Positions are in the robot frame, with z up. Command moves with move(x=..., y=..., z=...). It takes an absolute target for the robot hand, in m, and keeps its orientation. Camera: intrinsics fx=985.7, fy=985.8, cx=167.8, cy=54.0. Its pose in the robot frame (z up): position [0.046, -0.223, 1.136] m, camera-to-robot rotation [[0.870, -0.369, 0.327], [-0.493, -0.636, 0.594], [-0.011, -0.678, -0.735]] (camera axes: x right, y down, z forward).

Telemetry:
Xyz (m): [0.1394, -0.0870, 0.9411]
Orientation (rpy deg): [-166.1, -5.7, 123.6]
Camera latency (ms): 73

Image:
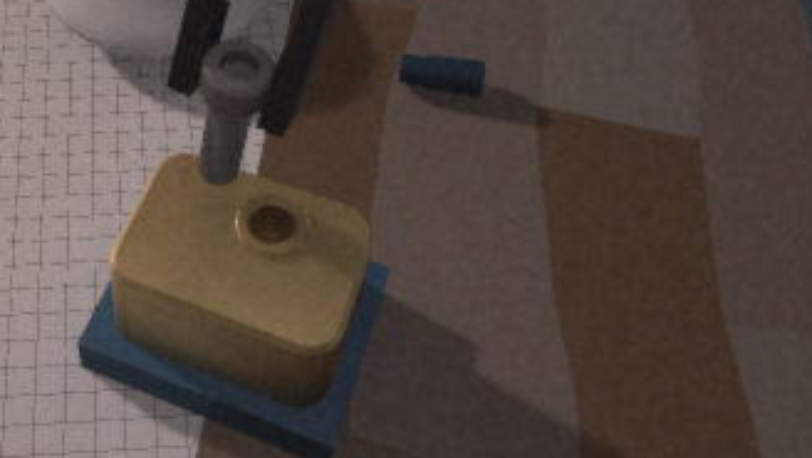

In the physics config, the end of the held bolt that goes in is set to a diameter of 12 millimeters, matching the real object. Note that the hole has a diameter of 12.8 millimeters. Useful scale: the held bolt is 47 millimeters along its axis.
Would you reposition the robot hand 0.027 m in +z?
move(x=0.1394, y=-0.0870, z=0.9681)

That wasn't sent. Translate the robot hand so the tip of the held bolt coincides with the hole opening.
move(x=0.1453, y=-0.1067, z=0.9356)
